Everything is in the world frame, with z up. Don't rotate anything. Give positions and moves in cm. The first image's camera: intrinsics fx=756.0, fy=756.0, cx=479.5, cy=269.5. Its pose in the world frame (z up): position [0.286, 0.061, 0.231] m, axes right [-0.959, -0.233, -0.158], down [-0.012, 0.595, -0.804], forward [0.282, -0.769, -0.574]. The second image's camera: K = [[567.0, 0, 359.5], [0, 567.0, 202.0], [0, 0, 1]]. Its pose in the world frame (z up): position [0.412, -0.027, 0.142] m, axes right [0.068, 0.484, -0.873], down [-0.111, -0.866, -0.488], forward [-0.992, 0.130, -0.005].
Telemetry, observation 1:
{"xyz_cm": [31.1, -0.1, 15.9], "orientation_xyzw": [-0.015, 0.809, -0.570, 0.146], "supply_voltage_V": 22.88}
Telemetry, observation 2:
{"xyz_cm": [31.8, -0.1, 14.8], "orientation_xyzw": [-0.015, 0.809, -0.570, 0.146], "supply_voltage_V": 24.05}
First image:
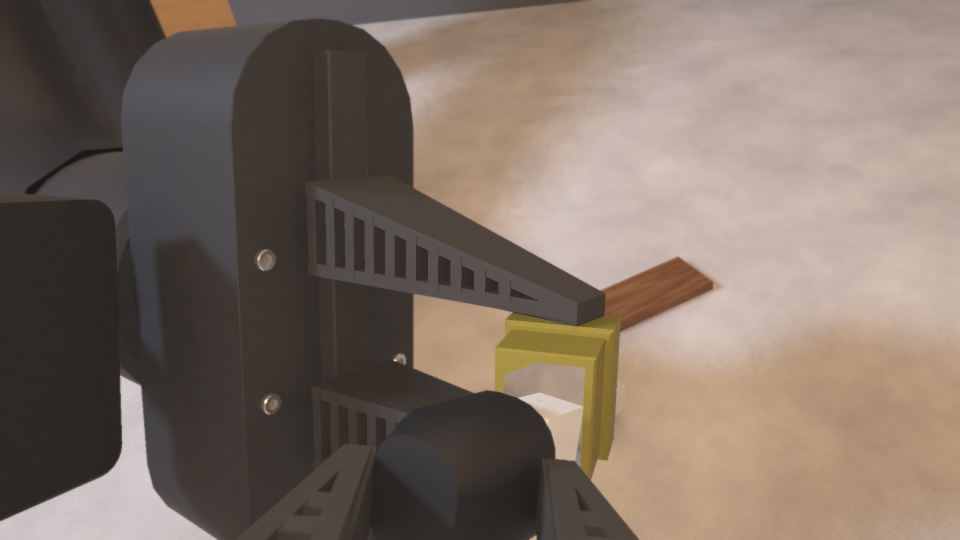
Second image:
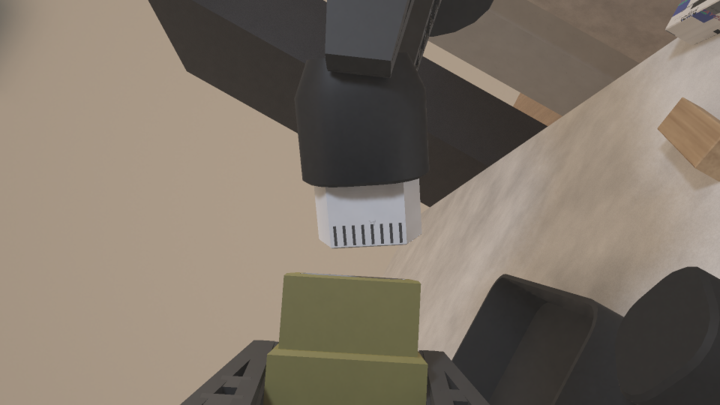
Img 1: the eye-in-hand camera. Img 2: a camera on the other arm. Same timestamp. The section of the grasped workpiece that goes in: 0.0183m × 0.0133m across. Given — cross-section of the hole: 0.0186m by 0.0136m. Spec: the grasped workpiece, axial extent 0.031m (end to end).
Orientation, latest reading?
[-0.015, 0.809, -0.570, 0.146]
